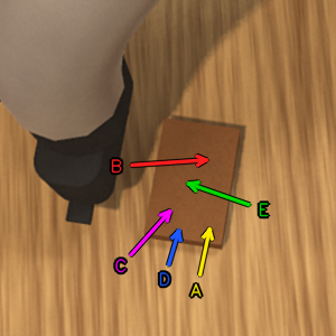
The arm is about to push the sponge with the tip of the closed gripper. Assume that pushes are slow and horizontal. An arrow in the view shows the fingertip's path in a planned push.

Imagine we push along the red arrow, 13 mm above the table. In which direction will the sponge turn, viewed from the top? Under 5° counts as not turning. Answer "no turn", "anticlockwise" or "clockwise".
clockwise

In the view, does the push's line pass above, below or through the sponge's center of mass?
Above it

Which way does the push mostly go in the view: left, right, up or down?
right

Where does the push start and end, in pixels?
From (131, 165) to (206, 159)
